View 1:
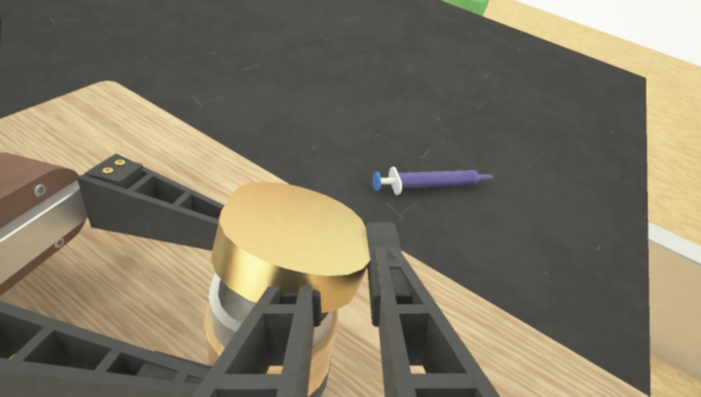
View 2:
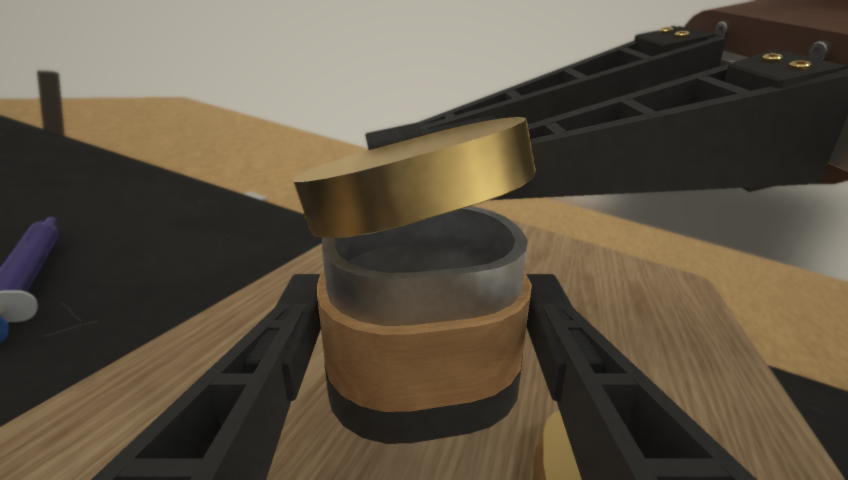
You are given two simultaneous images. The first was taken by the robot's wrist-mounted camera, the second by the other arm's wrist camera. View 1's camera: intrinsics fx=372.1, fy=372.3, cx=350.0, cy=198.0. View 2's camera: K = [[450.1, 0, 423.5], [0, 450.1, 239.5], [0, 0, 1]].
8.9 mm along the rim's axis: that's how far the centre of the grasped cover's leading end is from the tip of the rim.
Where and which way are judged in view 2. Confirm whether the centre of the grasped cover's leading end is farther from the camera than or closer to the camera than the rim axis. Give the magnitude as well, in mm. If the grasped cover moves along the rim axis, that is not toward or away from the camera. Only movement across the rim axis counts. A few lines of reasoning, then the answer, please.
View 2: leading end at (421, 197), rim at (424, 235)
View 1: leading end at (289, 253), rim at (277, 272)
Let g be the gap along the axis, d the offset away from view 2's camera, and s the offset to the right in view 2
s ≈ -1.0 mm
In view 2 it looks 9.7 mm out along the axis: 0.9 g + 0.43 d = 9.7
In view 1 it looks 3.8 mm across the axis (right is positive): 0.95 d - 0.31 s = 3.8
Solving: g = 9.0 mm, d = 3.7 mm
So: 3.7 mm farther
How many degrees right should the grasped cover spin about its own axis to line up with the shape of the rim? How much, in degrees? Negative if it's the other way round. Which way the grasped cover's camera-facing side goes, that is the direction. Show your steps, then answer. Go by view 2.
Across its leading end, its midline runs from (310, 228) to (525, 167)
Matched to the rim, that would run from (310, 228) to (525, 167)
So it's rolled about 0°
So: 0
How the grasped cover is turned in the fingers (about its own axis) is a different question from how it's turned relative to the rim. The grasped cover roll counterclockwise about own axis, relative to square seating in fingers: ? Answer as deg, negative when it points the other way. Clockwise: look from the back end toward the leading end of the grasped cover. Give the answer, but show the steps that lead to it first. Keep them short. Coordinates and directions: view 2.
Across its leading end, its midline runs from (310, 228) to (525, 167)
Square in the fingers, that would run from (311, 227) to (528, 167)
So it's rolled about 3° counterclockwise
So: 3
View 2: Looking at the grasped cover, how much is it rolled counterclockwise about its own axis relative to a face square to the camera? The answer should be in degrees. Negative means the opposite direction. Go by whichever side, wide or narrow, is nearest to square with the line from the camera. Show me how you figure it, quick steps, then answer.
Across its leading end, its midline runs from (310, 228) to (525, 167)
Square to the camera, that would run from (312, 225) to (530, 168)
So it's rolled about 7° counterclockwise
So: 7
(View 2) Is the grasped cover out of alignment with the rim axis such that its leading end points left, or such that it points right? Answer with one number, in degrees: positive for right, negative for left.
15
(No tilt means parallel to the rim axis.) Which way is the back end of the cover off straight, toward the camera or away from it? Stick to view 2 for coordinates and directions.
Away from the camera, by 9°.
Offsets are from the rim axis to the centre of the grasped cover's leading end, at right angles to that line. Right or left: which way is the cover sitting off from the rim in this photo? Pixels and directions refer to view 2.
left
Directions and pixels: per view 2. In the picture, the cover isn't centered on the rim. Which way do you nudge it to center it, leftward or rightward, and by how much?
Rightward, 1.0 mm
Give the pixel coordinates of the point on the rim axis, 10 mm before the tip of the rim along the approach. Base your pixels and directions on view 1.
(278, 250)
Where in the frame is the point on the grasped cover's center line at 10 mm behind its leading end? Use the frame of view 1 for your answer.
(297, 228)
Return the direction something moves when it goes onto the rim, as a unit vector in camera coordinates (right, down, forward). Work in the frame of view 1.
[-0.13, 0.81, 0.56]
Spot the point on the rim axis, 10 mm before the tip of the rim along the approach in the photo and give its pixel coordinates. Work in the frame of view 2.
(424, 198)
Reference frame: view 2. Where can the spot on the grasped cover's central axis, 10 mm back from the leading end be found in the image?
(411, 158)
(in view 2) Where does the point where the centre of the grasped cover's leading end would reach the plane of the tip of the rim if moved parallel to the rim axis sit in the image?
(420, 229)
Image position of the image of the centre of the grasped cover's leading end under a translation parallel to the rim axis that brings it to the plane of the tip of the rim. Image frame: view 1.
(288, 272)
